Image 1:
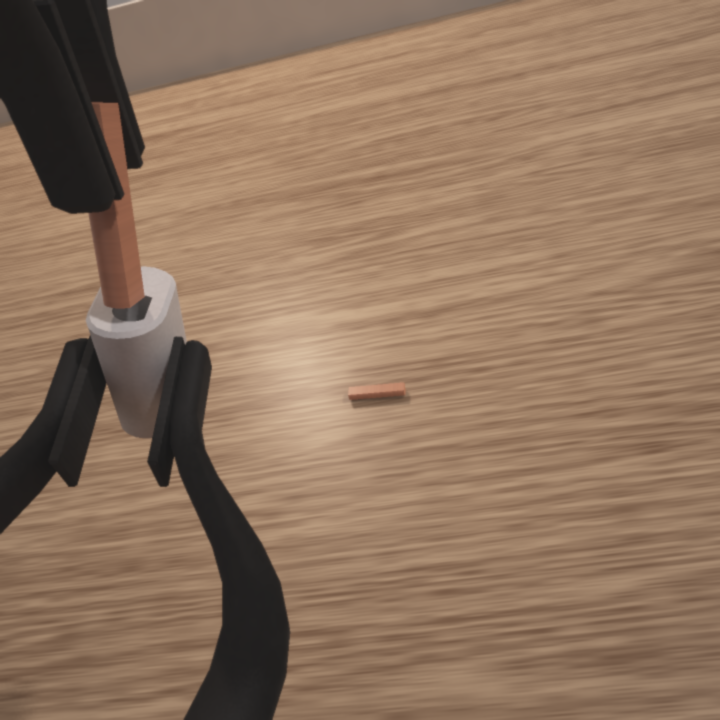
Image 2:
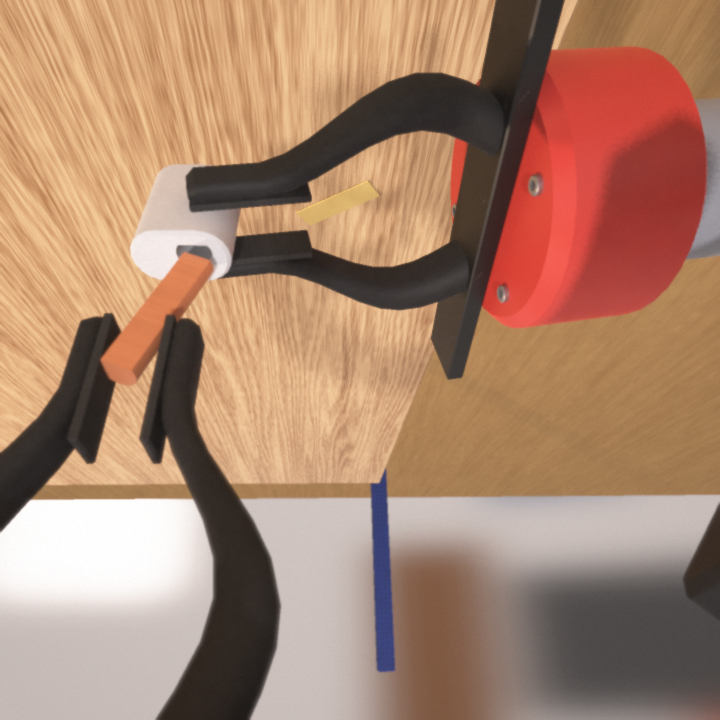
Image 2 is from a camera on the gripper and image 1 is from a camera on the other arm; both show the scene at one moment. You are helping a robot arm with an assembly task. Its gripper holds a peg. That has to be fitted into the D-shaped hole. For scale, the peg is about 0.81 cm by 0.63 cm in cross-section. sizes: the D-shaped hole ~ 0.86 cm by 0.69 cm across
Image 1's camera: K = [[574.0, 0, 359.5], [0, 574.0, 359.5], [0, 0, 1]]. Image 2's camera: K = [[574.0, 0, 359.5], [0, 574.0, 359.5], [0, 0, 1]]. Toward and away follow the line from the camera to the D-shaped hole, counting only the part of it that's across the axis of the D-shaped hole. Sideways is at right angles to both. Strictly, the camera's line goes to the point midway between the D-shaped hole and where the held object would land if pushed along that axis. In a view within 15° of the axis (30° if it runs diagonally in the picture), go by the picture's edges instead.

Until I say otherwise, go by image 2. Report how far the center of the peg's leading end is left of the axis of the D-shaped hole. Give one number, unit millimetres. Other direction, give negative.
-1.2
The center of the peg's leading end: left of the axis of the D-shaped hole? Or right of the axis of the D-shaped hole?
right
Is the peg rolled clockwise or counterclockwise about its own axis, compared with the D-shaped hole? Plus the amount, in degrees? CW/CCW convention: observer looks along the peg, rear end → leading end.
7 degrees clockwise
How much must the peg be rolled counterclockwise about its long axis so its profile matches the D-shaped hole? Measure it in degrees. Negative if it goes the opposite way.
7
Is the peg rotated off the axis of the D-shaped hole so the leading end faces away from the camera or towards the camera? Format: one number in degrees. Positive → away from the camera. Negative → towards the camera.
-7
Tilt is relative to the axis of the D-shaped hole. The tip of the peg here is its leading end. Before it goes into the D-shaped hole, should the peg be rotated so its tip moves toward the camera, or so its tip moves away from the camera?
It should be rotated so its tip moves away from the camera.
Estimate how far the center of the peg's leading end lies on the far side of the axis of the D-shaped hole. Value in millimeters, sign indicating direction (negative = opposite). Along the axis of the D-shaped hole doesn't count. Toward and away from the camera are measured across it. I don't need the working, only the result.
0.6
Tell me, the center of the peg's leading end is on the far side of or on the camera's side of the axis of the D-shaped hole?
far side
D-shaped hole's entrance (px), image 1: (135, 307)
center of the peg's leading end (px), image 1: (126, 301)
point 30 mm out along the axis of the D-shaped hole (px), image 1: (97, 161)
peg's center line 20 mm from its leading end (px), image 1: (109, 195)
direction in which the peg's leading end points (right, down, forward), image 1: [-0.03, 0.91, 0.42]
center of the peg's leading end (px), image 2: (197, 263)
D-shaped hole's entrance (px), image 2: (194, 253)
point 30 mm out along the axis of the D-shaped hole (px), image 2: (171, 345)
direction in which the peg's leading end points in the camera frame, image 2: [0.28, -0.72, 0.63]
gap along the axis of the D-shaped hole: 2.3 mm
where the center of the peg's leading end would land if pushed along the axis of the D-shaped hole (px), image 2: (199, 257)
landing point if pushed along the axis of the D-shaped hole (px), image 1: (128, 310)
